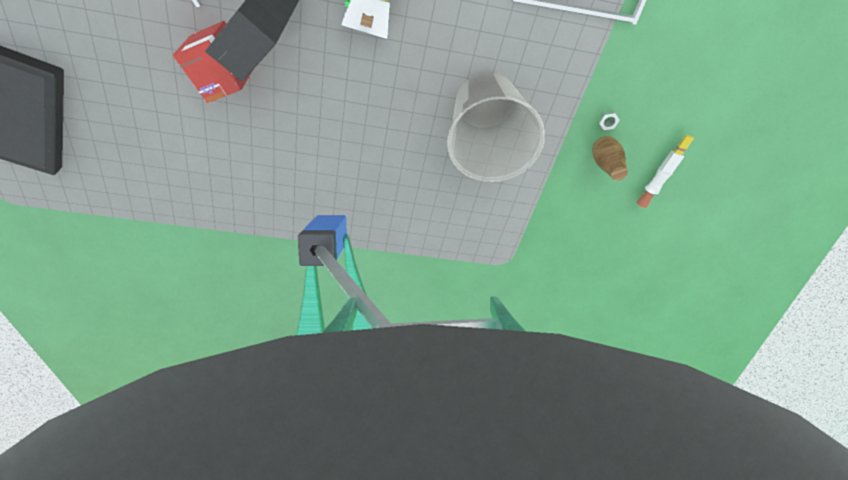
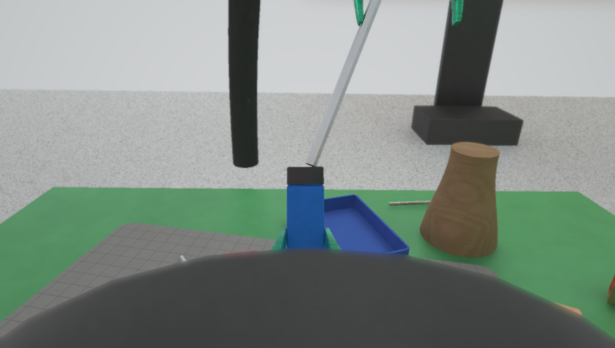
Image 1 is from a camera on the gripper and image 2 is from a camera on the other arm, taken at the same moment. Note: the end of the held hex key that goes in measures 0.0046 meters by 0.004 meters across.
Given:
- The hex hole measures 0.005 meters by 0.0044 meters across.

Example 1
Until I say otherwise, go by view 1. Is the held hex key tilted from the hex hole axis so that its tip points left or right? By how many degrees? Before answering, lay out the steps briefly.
Tip at [320, 250]
50 mm back along its center line: [352, 290]
If it were straight, that would be at [286, 298]
The difference has a component of 63.7 px right
At about 3.44 px/mm, that's 63.7 / 3.44 = 18.5 mm
Its tail end leans asin(18.5 / 50) = 22° that way, so its tip points left
Answer: Left, 22°
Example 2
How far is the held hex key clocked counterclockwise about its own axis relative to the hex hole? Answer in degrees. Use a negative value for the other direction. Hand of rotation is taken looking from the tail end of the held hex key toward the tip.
-6
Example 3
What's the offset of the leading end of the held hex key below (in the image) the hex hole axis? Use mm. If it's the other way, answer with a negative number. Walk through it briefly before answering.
Tip at [320, 250], hex hole at [315, 250]
Gap along the axis ≈ 0.9 mm
Pushed straight in, it lands at [320, 250]
Its miss has a component of 0.1 px up in the image
Scale that way ≈ 2.5 px/mm
Offset = 0.1 / 2.5 = 0.0 mm
Answer: 0.0
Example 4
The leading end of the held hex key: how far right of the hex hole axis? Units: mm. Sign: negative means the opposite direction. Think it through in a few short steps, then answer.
Tip at [320, 250], hex hole at [315, 250]
Gap along the axis ≈ 0.9 mm
Pushed straight in, it lands at [320, 250]
Its miss has a component of 4.9 px right
Scale that way ≈ 2.59 px/mm
Offset = 4.9 / 2.59 = 1.9 mm
Answer: +1.9
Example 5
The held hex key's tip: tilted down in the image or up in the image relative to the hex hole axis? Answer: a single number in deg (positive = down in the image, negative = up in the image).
+1
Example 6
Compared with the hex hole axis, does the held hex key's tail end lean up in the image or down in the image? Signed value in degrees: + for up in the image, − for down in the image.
+1
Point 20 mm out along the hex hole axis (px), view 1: [304, 266]
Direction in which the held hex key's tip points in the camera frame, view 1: [-0.38, -0.19, 0.91]
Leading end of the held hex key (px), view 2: [310, 165]
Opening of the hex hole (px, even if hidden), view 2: [305, 167]
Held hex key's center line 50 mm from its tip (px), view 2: [356, 49]
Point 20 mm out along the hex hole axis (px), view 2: [305, 116]
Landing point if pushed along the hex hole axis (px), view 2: [310, 167]
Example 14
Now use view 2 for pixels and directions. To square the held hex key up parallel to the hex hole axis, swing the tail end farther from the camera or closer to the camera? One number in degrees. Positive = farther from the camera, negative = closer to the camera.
-2
